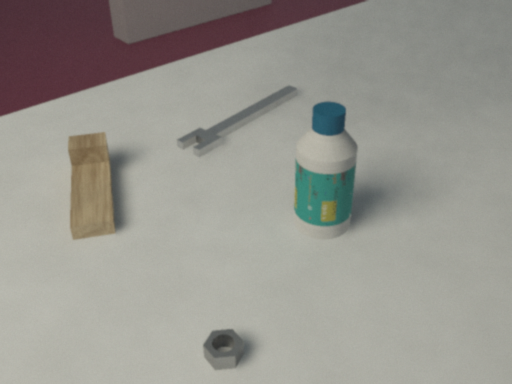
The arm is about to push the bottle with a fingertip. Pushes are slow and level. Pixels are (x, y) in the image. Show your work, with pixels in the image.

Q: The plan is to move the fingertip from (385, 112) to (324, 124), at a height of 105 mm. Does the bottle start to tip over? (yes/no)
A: Center of mass: (324, 177)
The push is 105 mm up, and the edge of the base is 27 mm past the center of mass.
Tipping takes table friction over about 0.3, and most tables have more.
Answer: yes
